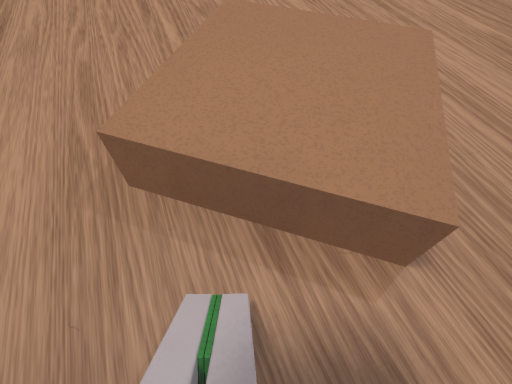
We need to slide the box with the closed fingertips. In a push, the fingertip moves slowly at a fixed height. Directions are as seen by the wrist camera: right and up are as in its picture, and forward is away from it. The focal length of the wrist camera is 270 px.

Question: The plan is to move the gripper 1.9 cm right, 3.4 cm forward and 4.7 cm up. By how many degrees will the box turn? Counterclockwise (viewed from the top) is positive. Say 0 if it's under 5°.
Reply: 0
